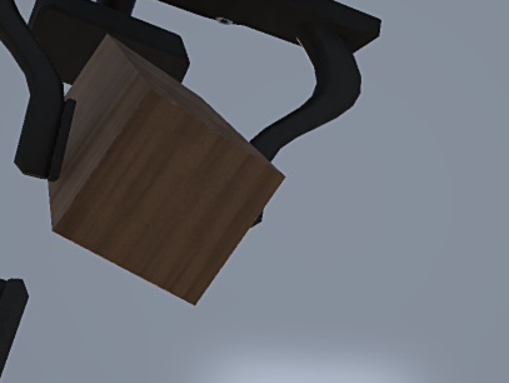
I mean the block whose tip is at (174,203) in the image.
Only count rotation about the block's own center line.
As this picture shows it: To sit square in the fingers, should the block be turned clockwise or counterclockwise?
counterclockwise

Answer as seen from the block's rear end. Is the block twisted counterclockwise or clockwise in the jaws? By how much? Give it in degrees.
17° counterclockwise
